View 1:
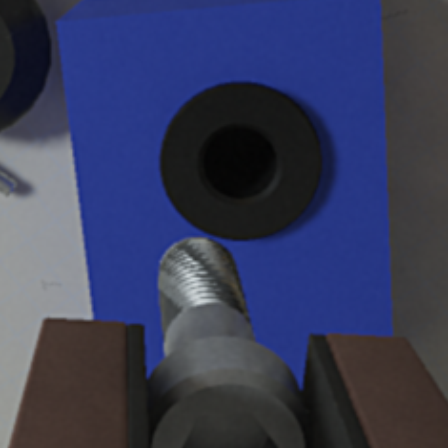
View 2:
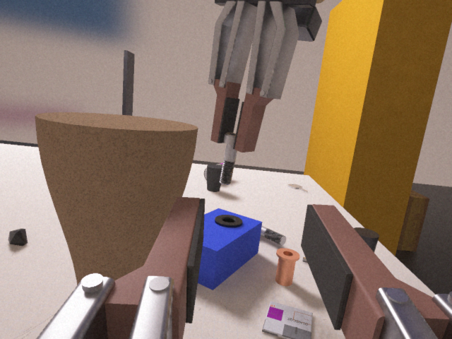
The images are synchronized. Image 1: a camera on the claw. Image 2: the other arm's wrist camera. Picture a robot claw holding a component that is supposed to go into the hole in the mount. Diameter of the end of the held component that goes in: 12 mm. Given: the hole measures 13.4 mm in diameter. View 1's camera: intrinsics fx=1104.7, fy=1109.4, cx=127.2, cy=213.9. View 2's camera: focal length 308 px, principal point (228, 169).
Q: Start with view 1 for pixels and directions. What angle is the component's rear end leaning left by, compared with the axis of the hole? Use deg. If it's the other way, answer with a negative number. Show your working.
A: Tip at (197, 272)
30 mm back along its center line: (212, 364)
If it were straight, that would be at (184, 360)
The difference has a component of 28.4 px right
At about 8.17 px/mm, that's 28.4 / 8.17 = 3.5 mm
Its rear end leans asin(3.5 / 30) = 7° that way, so its tip points left
=> -7
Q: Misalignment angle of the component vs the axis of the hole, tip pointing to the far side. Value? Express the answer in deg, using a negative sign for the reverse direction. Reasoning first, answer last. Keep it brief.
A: Tip at (197, 272)
30 mm back along its center line: (212, 364)
If it were straight, that would be at (184, 360)
The difference has a component of 2.0 px to the far side
At about 7.42 px/mm, that's 2.0 / 7.42 = 0.3 mm
Its rear end leans asin(0.3 / 30) = 1° that way, so its tip points to the near side
=> -1
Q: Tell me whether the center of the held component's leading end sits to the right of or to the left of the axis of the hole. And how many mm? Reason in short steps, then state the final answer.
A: Tip at (197, 272), hole at (239, 164)
Gap along the axis ≈ 39.5 mm
Pushed straight in, it lands at (208, 194)
Its miss has a component of 28.4 px left
Scale that way ≈ 5.54 px/mm
Offset = 28.4 / 5.54 = 5.1 mm
=> left, 5.1 mm
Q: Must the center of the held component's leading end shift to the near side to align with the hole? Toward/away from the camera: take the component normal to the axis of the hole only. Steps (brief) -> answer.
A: View 1: tip at (197, 272), hole at (239, 164)
View 2: tip at (225, 182), hole at (228, 219)
Let g be the gap along the axis, d the offset away from view 1's camera, and s the offset to the right in view 1
s ≈ -5.1 mm
In view 1 it looks 16.2 mm out along the axis: 0.27 g + 0.96 d + 0.05 s = 16.2
In view 2 it looks 36.1 mm out along the axis: 0.93 g - 0.29 d - 0.23 s = 36.1
Solving: g = 39.4 mm, d = 6.0 mm
=> yes
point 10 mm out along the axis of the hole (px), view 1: (239, 180)
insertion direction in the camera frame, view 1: [0.11, -0.31, 0.94]
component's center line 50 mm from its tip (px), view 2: (234, 134)
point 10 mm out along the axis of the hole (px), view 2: (229, 210)
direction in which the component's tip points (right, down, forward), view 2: [-0.18, 0.94, 0.29]
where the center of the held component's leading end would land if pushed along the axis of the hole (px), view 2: (221, 219)
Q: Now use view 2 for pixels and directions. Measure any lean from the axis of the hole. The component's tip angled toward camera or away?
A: away
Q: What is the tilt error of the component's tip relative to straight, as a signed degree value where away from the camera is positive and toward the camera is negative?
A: +5°
